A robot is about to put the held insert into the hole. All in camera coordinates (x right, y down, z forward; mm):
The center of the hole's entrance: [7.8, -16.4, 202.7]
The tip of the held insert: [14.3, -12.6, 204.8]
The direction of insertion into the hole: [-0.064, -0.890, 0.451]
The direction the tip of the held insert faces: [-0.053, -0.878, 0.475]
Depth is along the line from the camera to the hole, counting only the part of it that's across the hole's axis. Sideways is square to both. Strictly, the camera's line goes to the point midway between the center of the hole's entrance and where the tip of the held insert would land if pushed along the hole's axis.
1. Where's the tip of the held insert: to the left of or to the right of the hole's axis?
Right
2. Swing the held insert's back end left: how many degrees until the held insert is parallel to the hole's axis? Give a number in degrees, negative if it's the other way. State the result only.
0
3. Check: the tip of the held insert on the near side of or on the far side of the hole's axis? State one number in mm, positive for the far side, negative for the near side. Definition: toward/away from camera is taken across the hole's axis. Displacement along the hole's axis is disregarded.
4.2
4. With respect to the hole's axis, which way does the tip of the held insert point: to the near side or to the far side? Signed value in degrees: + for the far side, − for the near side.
2
